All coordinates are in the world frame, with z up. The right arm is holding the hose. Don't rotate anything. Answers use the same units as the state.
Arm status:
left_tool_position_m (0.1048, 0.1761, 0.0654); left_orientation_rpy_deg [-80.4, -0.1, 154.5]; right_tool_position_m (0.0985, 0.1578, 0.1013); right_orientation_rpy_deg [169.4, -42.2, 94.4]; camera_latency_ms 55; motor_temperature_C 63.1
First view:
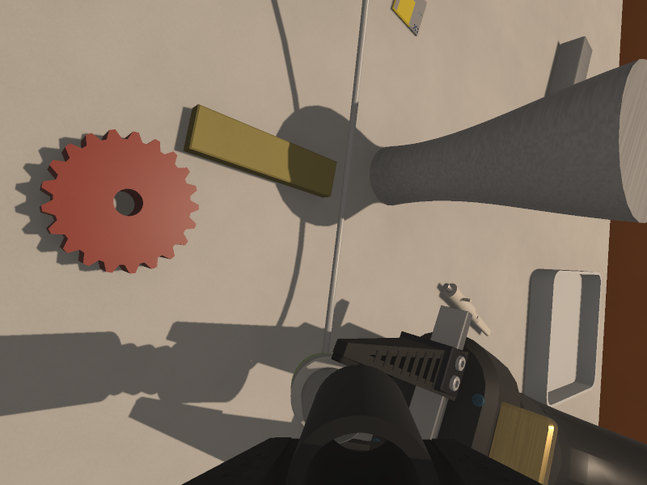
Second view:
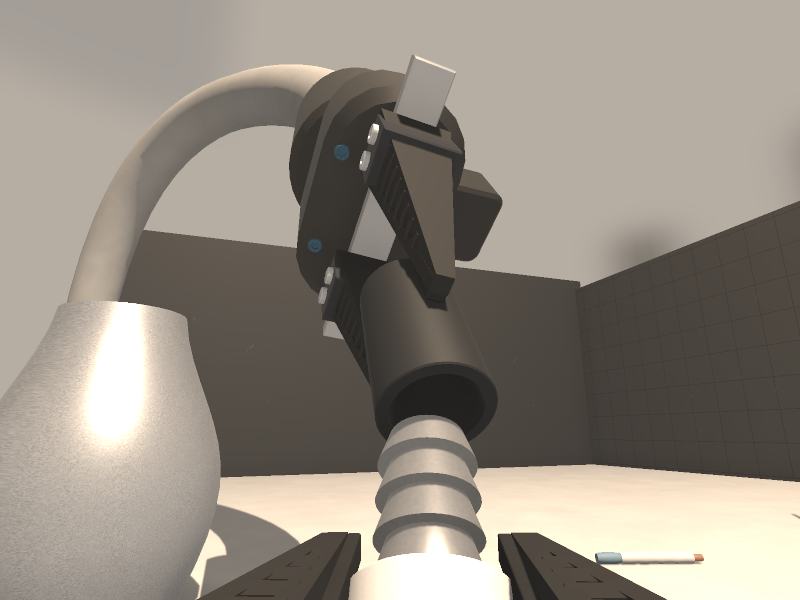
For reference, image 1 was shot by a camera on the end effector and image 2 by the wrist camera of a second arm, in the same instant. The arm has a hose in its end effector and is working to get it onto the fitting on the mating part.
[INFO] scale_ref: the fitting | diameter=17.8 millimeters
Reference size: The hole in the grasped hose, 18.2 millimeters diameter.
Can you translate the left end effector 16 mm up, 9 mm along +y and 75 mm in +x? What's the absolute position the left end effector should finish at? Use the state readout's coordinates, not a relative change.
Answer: (0.1798, 0.1851, 0.0814)
